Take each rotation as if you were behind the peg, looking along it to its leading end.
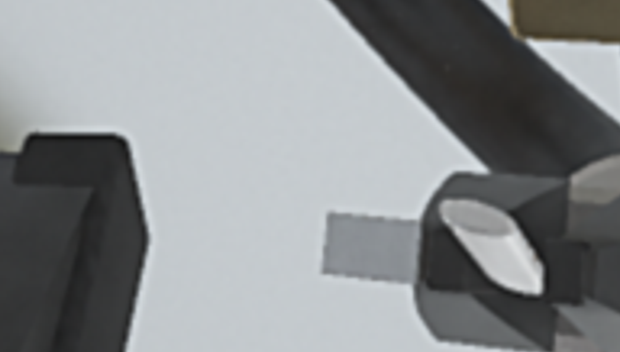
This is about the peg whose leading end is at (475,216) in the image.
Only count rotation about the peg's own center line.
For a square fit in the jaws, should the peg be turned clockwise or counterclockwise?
Clockwise
